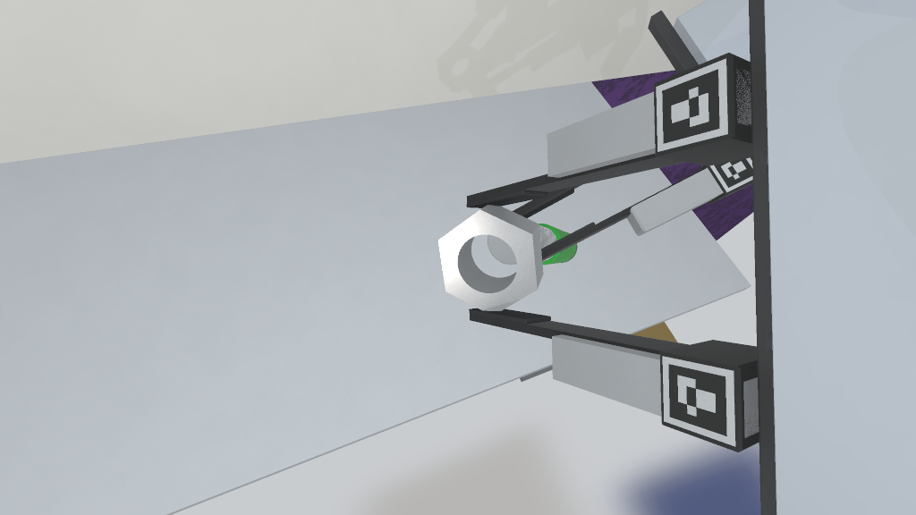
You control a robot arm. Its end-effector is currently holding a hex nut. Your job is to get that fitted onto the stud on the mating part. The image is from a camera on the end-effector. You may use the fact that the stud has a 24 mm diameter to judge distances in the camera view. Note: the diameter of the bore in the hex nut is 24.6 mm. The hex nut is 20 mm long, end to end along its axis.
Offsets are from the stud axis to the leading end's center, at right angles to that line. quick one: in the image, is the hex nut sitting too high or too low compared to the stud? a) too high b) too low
b

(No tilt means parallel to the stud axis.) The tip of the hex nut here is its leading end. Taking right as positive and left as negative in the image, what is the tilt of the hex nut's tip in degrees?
-3°

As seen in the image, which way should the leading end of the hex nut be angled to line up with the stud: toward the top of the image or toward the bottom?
bottom

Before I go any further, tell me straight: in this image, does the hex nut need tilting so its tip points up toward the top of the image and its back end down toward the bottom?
No

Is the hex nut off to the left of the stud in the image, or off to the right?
It's off to the left.

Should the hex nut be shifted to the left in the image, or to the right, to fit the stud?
It should be shifted to the right.
